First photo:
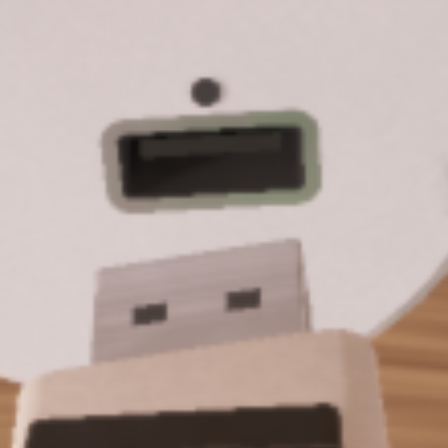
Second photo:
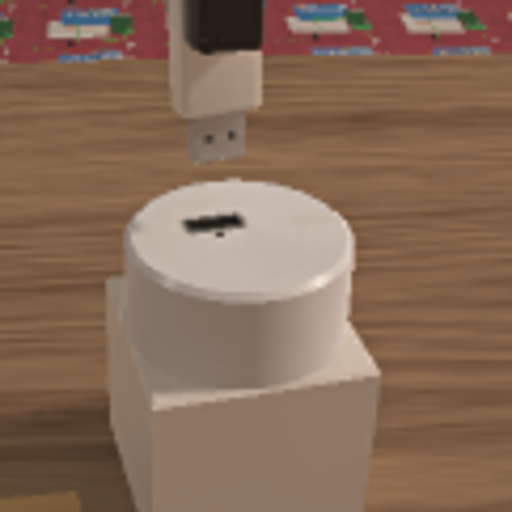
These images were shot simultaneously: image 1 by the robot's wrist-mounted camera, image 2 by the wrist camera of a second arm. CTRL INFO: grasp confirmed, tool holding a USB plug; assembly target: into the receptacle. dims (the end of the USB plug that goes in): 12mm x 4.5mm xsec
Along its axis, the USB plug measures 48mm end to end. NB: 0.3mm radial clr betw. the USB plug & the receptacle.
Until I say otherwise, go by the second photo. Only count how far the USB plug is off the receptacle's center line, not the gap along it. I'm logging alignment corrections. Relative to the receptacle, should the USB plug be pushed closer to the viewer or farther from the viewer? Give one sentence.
It should be pushed farther from the viewer.
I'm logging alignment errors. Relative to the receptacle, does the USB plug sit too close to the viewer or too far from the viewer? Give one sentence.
It sits too close to the viewer.
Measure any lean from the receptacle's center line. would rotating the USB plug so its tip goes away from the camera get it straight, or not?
yes
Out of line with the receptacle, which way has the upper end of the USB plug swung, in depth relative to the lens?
Away from the lens
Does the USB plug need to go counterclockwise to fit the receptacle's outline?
No
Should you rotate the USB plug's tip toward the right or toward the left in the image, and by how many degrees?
Toward the left, 1.8°
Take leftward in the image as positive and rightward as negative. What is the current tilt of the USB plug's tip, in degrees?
-1.8°
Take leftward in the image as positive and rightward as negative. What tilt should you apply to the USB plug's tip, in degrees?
1.8°
